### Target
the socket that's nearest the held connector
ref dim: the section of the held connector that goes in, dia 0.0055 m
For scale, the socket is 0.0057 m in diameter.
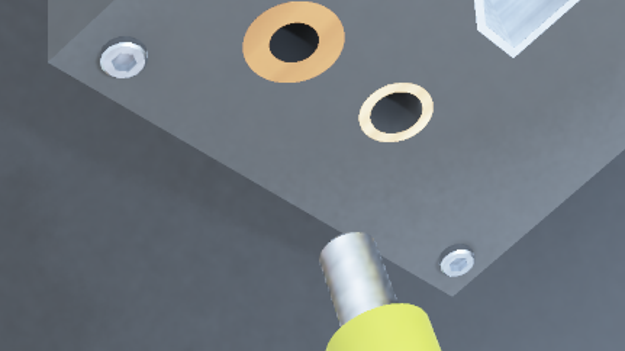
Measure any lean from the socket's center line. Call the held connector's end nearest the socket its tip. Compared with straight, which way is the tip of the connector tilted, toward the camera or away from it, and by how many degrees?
Toward the camera, 7°
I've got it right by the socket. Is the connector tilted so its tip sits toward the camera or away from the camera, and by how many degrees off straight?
Tip toward the camera, 7°
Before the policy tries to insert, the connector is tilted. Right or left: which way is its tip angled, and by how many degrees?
Left, 4 degrees
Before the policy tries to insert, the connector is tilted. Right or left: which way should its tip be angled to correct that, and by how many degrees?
Right, 4 degrees
